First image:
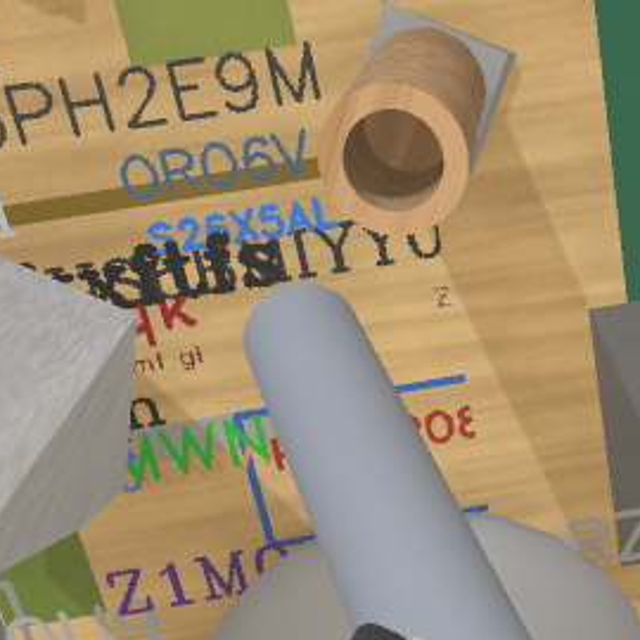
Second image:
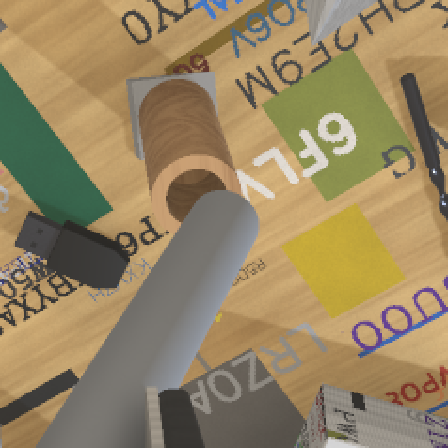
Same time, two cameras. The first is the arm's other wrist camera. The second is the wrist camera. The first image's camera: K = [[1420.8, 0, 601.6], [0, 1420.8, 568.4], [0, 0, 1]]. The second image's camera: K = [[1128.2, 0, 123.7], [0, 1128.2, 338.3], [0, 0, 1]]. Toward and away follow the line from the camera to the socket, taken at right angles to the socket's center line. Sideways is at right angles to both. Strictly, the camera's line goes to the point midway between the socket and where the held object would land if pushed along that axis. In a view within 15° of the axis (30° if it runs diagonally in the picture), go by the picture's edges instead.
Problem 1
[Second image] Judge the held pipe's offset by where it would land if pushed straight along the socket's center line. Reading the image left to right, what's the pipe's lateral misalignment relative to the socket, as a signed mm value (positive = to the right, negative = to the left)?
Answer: +4.8 mm

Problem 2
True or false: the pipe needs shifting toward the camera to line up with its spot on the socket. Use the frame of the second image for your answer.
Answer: False

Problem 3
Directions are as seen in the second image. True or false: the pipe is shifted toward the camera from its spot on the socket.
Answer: True

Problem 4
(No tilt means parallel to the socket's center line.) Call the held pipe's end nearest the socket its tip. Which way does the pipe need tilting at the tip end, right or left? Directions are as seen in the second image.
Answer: Left
